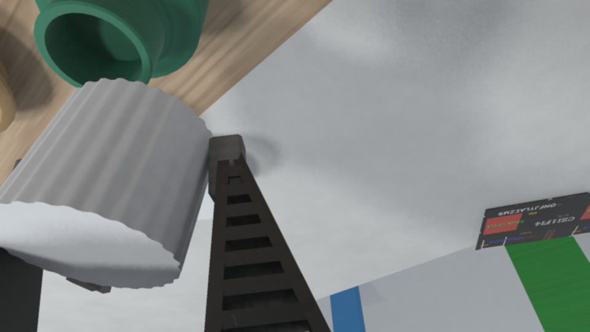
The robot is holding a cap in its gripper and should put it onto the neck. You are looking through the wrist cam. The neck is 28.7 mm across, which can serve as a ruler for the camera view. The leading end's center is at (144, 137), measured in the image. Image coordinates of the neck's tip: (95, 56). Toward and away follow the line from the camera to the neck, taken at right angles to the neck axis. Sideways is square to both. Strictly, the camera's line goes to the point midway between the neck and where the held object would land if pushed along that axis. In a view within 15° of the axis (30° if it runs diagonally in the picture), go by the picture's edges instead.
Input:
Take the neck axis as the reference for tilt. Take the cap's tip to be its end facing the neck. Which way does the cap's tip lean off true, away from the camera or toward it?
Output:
Toward
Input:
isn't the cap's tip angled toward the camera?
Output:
yes
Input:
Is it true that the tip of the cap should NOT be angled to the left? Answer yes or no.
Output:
no
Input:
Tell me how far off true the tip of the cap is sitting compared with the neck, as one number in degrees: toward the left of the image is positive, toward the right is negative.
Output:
-5°
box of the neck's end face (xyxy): [35, 4, 150, 97]
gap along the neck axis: 22 mm
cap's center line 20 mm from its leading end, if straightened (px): (121, 205)
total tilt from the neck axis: 7°
